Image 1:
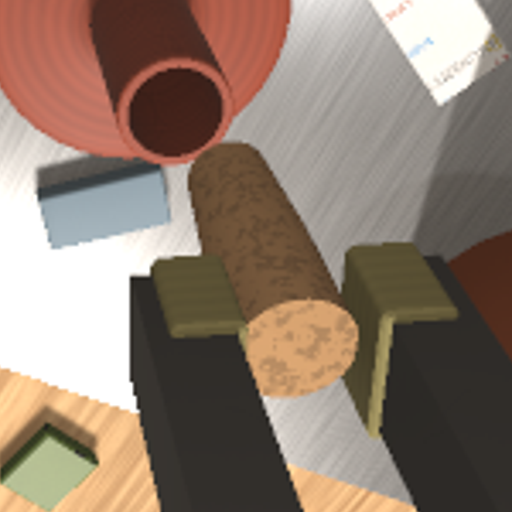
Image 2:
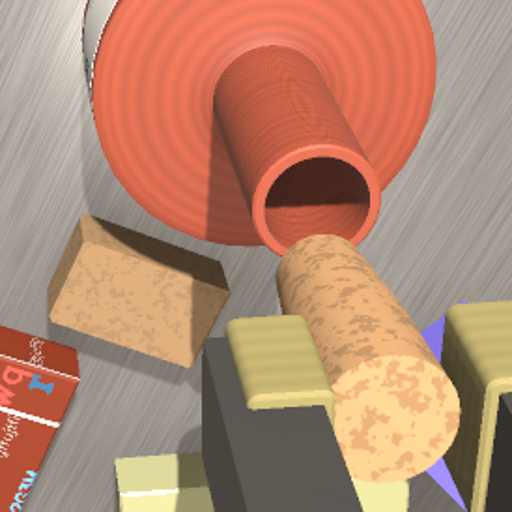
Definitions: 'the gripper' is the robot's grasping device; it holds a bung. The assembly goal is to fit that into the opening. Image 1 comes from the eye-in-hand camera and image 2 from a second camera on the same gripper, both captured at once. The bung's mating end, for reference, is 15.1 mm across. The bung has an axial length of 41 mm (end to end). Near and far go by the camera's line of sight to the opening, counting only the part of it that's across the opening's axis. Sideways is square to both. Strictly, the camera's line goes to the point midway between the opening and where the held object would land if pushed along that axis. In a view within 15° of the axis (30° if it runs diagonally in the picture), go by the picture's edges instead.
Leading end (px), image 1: (227, 176)
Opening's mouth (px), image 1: (175, 113)
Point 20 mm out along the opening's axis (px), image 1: (197, 166)
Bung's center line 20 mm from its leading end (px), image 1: (257, 252)
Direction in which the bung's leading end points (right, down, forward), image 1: [-0.08, -0.60, 0.79]
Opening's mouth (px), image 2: (317, 206)
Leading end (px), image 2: (320, 276)
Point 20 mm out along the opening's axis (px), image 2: (346, 269)
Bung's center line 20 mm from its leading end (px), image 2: (350, 339)
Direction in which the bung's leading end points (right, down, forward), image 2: [-0.04, -0.44, 0.90]
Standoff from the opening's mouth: 23 mm
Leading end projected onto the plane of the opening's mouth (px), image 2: (289, 203)
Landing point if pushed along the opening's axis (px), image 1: (200, 115)
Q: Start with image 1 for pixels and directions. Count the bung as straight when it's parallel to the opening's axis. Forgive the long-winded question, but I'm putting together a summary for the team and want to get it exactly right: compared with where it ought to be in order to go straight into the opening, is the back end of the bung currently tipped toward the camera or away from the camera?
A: Away
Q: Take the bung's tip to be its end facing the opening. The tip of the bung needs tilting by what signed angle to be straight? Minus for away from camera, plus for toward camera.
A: -6°
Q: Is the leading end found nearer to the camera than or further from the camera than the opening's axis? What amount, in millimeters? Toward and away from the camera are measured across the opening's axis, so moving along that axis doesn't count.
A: Further, 2 mm
